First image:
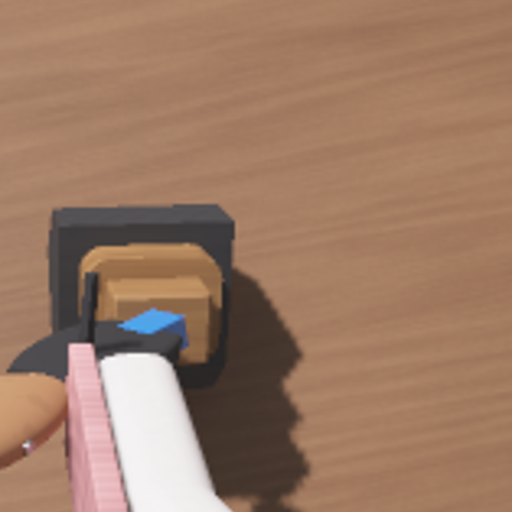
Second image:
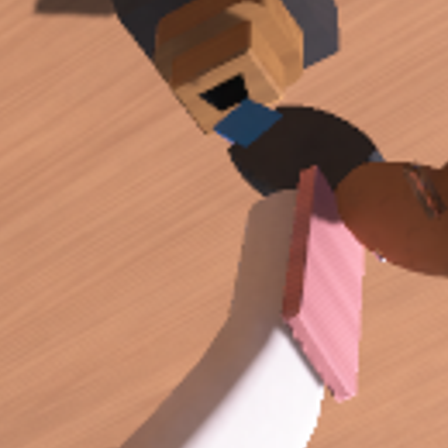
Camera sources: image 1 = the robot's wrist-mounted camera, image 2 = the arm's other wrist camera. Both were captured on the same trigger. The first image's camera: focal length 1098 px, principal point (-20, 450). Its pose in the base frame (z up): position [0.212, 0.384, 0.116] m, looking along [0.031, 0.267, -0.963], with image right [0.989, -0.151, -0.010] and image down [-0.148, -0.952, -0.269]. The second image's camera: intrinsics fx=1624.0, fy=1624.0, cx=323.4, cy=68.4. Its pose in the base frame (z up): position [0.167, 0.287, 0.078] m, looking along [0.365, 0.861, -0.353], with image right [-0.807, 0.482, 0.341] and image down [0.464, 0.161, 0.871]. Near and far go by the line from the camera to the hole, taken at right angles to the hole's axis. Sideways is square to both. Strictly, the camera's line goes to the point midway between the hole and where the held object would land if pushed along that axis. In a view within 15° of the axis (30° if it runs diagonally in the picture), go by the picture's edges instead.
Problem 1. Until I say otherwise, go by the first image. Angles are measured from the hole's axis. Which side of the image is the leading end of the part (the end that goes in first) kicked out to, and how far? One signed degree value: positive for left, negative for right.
-28.5°

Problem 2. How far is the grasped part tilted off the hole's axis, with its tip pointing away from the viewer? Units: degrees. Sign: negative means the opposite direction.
20.6
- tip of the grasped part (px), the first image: (167, 326)
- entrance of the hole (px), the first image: (161, 330)
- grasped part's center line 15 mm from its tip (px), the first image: (85, 368)
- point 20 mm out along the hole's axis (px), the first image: (204, 409)
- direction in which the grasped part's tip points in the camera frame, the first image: [0.56, -0.31, 0.77]
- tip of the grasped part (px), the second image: (234, 122)
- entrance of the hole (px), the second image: (227, 94)
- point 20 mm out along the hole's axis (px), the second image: (221, 220)
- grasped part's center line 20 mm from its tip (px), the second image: (346, 179)
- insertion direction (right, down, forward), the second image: [-0.02, -0.54, 0.84]
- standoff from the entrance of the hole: 3 mm
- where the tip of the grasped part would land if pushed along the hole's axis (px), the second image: (235, 104)
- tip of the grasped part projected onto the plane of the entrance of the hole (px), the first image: (161, 316)
